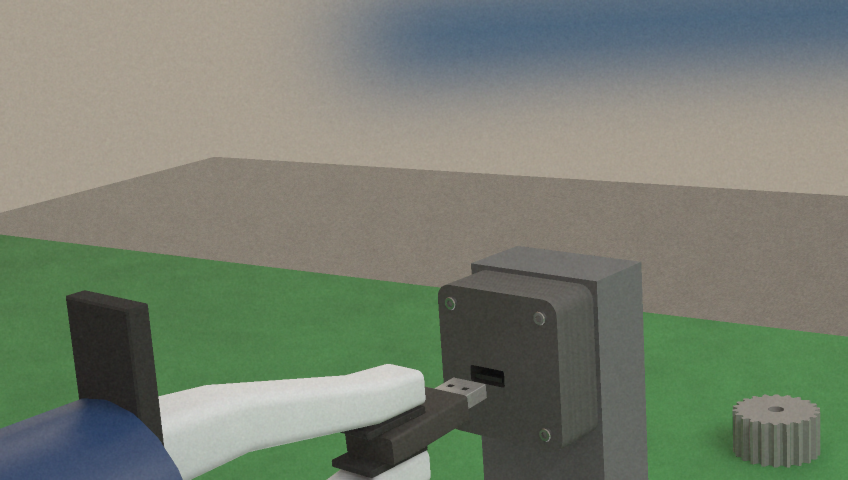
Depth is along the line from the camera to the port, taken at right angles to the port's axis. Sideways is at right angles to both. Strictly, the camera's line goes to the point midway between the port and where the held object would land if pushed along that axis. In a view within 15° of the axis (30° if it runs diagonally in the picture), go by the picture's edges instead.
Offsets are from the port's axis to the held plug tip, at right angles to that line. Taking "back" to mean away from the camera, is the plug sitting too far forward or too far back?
too far forward
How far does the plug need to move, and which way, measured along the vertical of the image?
1 mm toward the top
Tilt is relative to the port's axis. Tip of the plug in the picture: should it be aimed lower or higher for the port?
lower
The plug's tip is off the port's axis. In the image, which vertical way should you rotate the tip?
Down
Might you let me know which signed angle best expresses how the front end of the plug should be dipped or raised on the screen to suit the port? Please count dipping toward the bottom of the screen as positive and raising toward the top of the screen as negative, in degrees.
+3°
